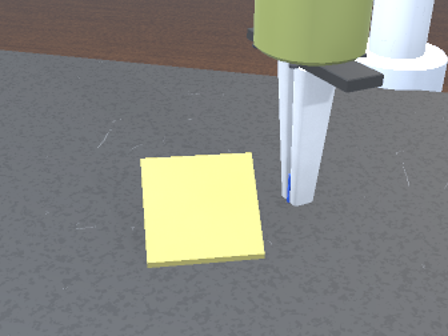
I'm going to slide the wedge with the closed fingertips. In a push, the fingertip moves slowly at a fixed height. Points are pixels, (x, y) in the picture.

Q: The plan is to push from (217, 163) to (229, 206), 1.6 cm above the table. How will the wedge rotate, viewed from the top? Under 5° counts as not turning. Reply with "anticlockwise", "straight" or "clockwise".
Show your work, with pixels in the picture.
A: In the picture, it goes mostly down.
The center of mass is at (200, 210). Projected to the push's height, it's at (200, 205).
The push's line passes right of the center of mass.
Pushing down, right of the center of mass, turns it clockwise.
Answer: clockwise
